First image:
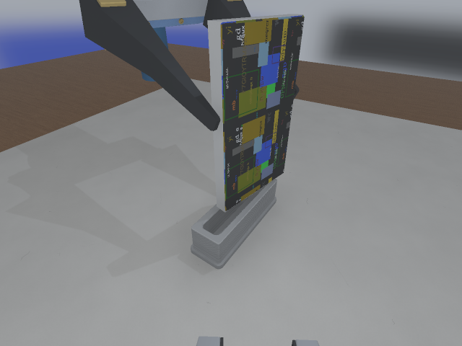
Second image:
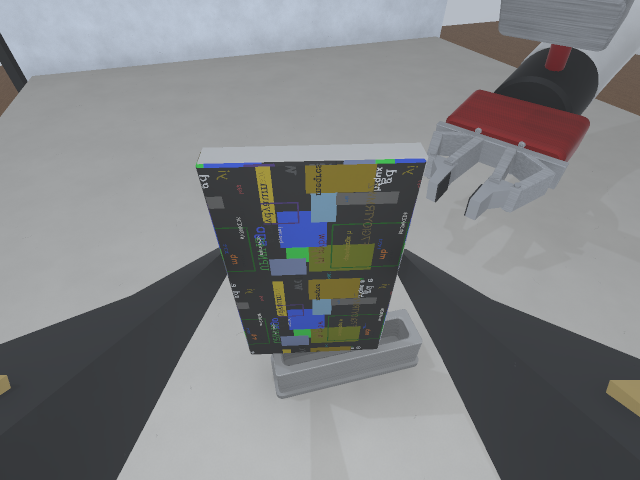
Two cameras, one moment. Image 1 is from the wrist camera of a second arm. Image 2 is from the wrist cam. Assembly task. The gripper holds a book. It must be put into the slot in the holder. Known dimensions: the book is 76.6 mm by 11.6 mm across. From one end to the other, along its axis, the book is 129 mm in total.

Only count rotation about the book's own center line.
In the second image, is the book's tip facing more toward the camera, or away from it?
away
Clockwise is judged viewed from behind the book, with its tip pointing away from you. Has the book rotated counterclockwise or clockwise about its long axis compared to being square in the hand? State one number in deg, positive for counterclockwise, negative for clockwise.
3
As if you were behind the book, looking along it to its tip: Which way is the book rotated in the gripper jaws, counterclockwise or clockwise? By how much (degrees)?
counterclockwise, 3 deg
